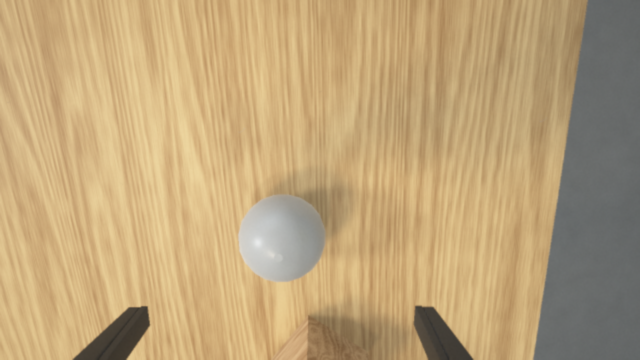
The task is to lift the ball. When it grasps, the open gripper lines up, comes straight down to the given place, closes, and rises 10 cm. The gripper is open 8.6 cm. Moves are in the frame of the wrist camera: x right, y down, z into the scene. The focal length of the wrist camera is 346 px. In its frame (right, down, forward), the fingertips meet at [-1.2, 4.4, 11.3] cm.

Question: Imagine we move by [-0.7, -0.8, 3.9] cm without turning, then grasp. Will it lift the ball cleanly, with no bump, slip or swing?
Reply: No.
